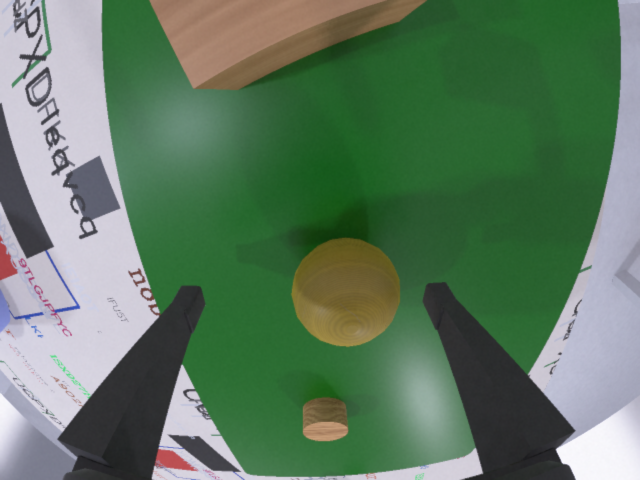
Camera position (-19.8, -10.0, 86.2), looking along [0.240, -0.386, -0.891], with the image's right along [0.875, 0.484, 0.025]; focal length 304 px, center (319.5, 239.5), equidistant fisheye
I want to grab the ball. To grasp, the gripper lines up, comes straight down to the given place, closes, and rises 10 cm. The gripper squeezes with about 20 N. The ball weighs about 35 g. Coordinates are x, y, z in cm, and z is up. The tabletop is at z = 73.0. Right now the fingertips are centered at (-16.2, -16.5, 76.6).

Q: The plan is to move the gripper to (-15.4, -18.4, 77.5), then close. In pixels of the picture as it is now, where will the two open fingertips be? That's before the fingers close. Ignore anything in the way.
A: (205, 345) and (416, 343)

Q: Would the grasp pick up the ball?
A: No.
